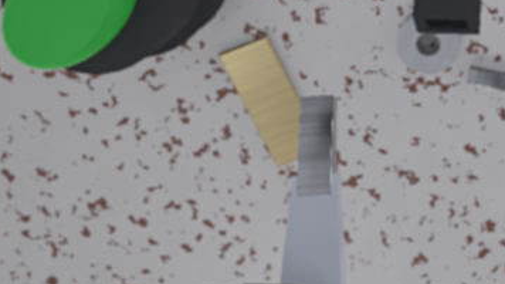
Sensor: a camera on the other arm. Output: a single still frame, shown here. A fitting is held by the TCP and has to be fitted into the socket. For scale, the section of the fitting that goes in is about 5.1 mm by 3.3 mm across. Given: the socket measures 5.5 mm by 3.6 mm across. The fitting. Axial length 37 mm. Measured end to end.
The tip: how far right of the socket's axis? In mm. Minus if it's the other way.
-17.1
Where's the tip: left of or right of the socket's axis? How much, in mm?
left, 17.1 mm
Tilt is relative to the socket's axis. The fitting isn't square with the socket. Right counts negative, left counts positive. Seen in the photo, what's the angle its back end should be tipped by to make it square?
6°
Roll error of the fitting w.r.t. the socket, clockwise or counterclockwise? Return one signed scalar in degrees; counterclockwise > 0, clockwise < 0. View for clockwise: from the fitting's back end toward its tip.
0
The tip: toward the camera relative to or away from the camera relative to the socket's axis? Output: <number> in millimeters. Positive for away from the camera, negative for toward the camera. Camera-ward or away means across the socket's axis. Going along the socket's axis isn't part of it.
24.8
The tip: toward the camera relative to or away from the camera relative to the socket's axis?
away
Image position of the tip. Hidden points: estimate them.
(319, 98)
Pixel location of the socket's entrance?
(446, 25)
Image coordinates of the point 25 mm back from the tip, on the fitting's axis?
(313, 268)
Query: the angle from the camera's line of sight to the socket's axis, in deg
69 deg
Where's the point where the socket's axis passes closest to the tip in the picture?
(444, 57)
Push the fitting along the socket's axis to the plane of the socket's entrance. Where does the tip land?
(323, 70)
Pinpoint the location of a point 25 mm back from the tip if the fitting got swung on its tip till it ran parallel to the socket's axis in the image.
(295, 267)
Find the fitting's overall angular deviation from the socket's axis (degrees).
6 deg
